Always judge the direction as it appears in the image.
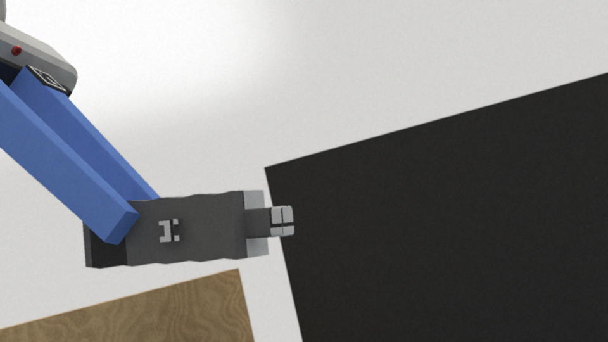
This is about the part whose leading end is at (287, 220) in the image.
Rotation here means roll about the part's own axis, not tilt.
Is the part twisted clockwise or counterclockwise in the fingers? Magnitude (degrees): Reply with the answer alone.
11° counterclockwise
